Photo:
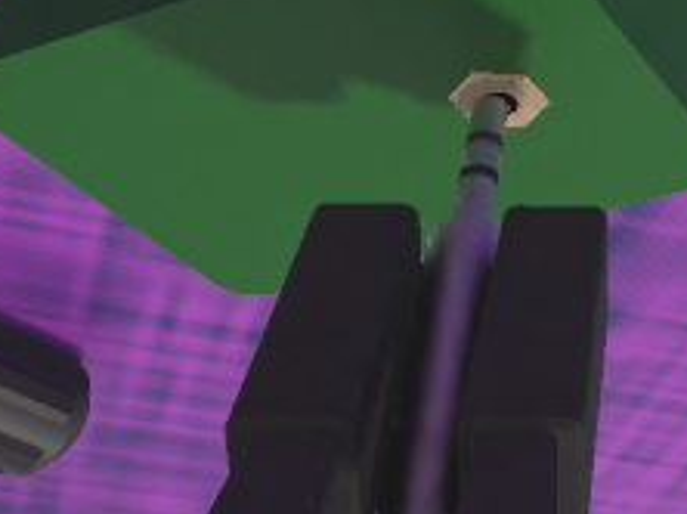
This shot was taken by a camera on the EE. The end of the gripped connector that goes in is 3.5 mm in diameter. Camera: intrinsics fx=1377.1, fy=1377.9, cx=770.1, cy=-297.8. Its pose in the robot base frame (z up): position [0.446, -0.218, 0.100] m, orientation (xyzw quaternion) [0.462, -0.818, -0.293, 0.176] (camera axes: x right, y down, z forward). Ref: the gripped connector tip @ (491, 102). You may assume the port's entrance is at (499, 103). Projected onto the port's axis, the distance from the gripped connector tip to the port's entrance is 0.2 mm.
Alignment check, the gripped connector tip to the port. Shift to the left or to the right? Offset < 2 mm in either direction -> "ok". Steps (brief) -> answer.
Leading end at (491, 102), port at (499, 103)
Gap along the axis ≈ 0.2 mm
Pushed straight in, it lands at (491, 101)
Its miss has a component of 8.1 px to the left
Scale that way ≈ 10.54 px/mm
Offset = 8.1 / 10.54 = 0.8 mm
So: ok
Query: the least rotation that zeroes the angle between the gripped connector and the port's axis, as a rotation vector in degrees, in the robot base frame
[0, 0, 0]
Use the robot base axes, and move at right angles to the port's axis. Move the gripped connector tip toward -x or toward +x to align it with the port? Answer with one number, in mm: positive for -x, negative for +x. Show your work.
Move to the right ≈ 0.8 mm, along [-0.68, -0.73, 0.00]
Move further from the camera ≈ 0.3 mm, along [-0.73, 0.68, 0.00]
x: 0.8 × -0.68 + 0.3 × -0.73 = -0.8 mm
So: 0.8
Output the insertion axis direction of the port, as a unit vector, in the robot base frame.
[0.00, 0.00, -1.00]
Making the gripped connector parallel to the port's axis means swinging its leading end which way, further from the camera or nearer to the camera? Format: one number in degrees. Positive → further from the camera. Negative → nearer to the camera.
0
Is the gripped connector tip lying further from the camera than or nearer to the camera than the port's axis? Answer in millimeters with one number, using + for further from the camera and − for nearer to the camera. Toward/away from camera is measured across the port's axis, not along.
-0.3
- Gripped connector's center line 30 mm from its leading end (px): (438, 429)
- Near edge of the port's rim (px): (500, 92)
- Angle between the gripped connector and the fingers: 21°
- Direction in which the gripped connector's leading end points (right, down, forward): [-0.02, -0.64, 0.77]
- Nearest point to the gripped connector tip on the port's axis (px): (498, 104)
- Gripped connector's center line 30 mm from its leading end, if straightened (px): (438, 430)
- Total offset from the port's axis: 0.8 mm
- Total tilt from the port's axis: 0°
